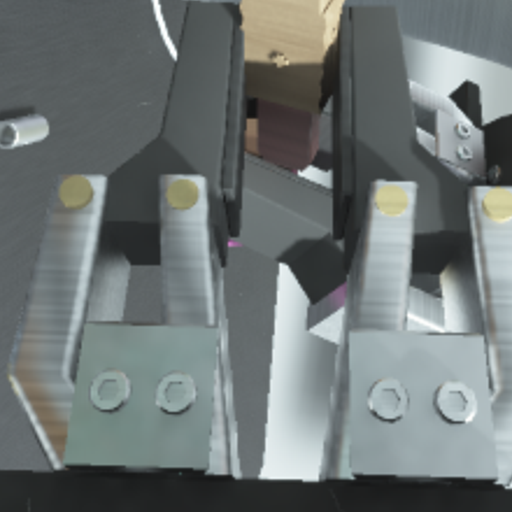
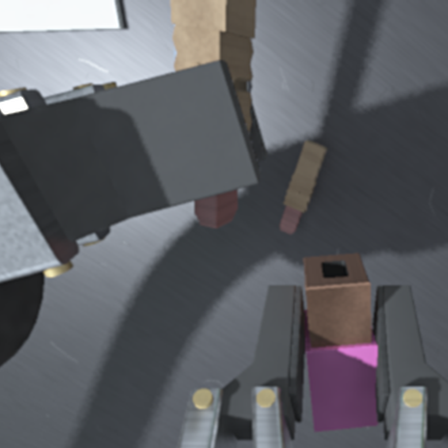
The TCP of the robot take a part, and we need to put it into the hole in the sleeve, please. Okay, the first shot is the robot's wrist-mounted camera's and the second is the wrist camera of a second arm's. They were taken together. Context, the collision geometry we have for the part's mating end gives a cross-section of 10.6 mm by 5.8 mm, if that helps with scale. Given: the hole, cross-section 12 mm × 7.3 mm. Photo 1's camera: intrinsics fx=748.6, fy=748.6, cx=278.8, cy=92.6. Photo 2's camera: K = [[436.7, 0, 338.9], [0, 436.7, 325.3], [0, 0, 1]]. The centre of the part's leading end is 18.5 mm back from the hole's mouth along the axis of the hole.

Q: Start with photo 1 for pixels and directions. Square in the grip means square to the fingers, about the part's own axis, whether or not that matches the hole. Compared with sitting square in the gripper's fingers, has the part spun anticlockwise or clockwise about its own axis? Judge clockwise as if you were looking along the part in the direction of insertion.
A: Clockwise

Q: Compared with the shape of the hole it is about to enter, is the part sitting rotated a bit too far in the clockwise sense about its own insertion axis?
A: Yes

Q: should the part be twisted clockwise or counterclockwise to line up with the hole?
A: counterclockwise

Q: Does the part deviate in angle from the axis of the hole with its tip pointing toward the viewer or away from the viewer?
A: Toward

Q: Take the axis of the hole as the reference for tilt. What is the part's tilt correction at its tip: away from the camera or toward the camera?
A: The tip needs 10° away from the camera.

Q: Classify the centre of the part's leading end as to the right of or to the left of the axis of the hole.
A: Right

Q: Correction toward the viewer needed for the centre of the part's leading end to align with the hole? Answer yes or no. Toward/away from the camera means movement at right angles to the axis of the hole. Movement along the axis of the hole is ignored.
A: No
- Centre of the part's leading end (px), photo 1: [287, 159]
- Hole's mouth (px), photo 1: [247, 106]
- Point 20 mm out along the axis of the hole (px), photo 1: [245, 47]
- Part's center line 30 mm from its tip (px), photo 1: [292, 30]
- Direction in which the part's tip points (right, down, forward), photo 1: [-0.02, 0.77, 0.64]
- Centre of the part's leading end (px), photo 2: [216, 222]
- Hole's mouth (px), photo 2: [334, 269]
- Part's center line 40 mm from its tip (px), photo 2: [215, 18]
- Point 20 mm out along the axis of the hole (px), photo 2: [330, 197]
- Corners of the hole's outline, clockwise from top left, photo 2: [320, 261], [345, 259], [349, 276], [322, 279]
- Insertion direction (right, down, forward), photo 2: [0.05, 0.86, 0.51]
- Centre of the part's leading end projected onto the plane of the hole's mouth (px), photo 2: [230, 292]
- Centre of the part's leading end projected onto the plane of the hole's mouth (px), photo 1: [286, 210]

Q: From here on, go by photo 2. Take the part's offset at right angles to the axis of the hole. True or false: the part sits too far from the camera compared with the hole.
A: False

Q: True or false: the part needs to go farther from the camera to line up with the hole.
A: True
